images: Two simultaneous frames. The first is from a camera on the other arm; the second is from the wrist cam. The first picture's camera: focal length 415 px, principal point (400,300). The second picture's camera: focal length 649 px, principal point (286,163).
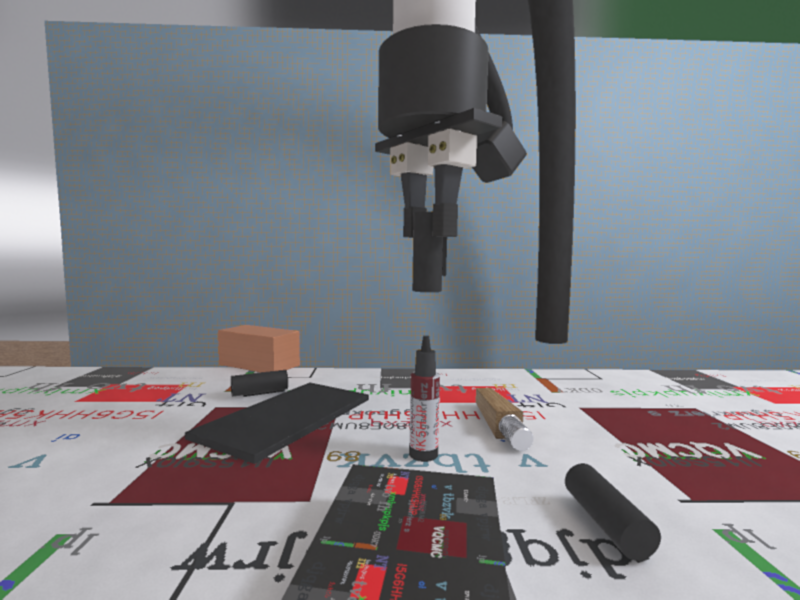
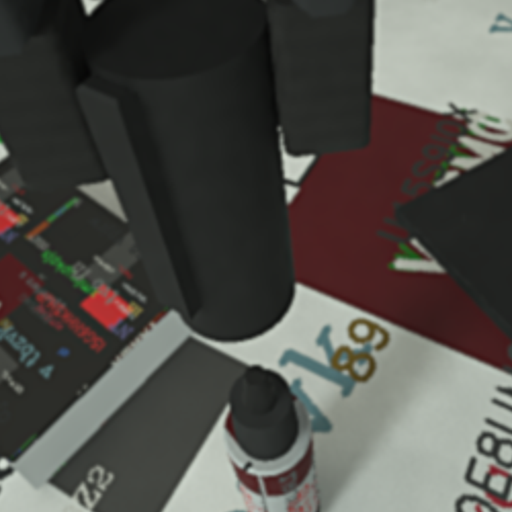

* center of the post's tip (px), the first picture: (426,336)
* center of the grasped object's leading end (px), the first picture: (426,291)
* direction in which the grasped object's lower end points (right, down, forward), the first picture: [-0.02, 0.99, 0.11]
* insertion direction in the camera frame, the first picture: [-0.01, 0.99, 0.11]
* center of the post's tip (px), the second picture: (255,374)
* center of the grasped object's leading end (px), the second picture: (235,288)
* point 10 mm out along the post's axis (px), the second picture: (249,348)
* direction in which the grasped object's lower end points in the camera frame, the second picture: [0.07, 0.69, 0.72]
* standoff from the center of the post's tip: 28 mm
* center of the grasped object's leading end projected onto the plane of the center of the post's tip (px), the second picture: (254,373)
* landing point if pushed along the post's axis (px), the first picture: (425,336)
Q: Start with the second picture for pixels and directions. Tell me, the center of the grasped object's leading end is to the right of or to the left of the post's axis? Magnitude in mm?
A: 0 mm
